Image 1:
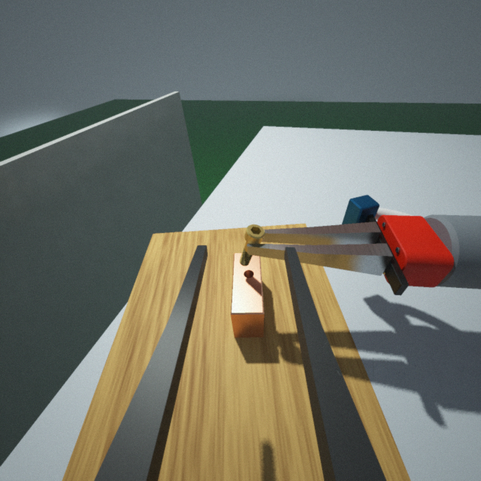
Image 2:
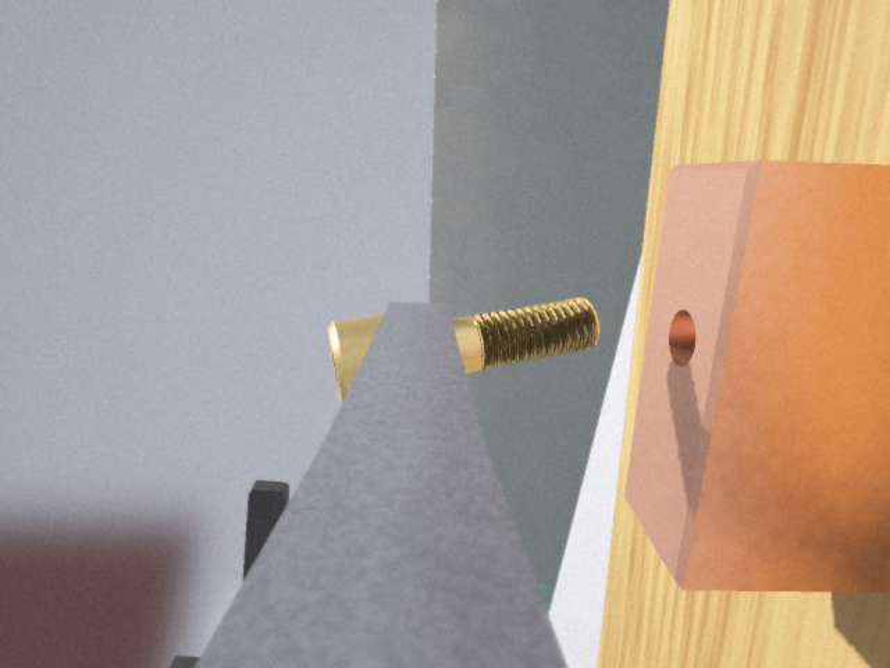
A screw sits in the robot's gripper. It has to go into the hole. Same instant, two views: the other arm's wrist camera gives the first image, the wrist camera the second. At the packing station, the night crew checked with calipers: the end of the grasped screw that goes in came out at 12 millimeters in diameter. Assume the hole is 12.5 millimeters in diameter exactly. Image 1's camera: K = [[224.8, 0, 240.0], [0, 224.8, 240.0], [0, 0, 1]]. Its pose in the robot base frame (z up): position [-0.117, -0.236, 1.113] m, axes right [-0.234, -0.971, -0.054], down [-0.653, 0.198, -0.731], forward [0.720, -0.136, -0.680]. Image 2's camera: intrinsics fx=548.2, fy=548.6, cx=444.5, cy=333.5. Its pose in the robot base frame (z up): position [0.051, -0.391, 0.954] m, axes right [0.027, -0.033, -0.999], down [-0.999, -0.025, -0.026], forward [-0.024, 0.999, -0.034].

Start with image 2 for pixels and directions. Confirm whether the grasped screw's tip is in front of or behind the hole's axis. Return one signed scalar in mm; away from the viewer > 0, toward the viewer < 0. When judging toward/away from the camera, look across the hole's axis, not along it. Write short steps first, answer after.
Image 2: leading end at x=586, y=323, hole at x=681, y=338
Image 1: leading end at x=244, y=262, hole at x=248, y=273
Let g be the gap along the axis, d the offset away from image 2's camera, and s the offset downward in image 2
s ≈ -2.7 mm
In image 2 it looks 19.5 mm out along the axis: 0.9 g + 0.43 d = 19.5
In image 1 it looks -4.5 mm across the axis (right is positive): -0.97 d + 0.23 s = -4.5
Solving: g = 19.8 mm, d = 4.0 mm
Answer: 4.0

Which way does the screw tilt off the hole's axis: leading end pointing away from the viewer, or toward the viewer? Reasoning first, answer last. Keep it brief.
If it were straight, the screw would be seen about 74° from end-on
It's seen about 62° from end-on
Its back end leans 74 - 62 = 12° toward the viewer, so its leading end points away from the viewer
Answer: away

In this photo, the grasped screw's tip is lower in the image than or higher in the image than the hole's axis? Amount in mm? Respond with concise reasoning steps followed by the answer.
Leading end at x=586, y=323, hole at x=681, y=338
Gap along the axis ≈ 19.7 mm
Pushed straight in, it lands at x=673, y=325
Its miss has a component of 12.4 px toward the top of the picture
Scale that way ≈ 4.55 px/mm
Offset = 12.4 / 4.55 = 2.7 mm
Answer: higher, 2.7 mm

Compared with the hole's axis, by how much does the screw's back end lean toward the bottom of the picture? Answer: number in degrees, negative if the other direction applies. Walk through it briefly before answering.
Leading end at x=586, y=323
50 mm back along its center line: x=362, y=363
If it were straight, that would be at x=360, y=317
The difference has a component of 44.8 px toward the bottom of the picture
At about 4.76 px/mm, that's 44.8 / 4.76 = 9.4 mm
Its back end leans asin(9.4 / 50) = 11° that way, so its leading end points toward the top of the picture
Answer: 11
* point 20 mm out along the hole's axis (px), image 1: x=248, y=262
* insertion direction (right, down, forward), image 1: [0.05, 0.73, 0.68]
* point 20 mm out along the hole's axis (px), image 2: x=590, y=335
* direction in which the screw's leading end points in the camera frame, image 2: [0.96, -0.17, 0.23]
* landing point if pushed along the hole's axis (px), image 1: x=245, y=272

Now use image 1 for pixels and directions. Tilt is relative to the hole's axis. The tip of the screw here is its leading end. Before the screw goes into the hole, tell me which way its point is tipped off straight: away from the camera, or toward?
Away

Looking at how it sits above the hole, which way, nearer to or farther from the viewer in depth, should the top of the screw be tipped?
Away from the viewer

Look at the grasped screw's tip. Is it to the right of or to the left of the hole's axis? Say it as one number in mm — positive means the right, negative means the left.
-4.5

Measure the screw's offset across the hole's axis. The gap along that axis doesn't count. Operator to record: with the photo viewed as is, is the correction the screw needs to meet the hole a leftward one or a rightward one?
Rightward
